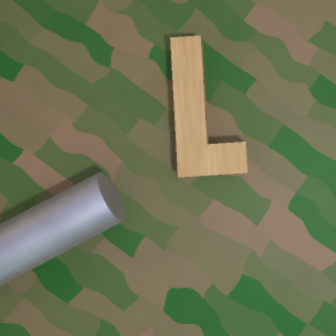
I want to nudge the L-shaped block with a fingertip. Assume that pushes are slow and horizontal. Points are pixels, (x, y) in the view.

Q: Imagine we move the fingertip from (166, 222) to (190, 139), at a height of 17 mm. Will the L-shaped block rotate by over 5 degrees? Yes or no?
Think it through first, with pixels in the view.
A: In the view, it goes mostly up.
The center of mass is at (198, 117).
The push's line passes through the center of mass.
Pushing up, through the center of mass, slides it with almost no turn.
Answer: No
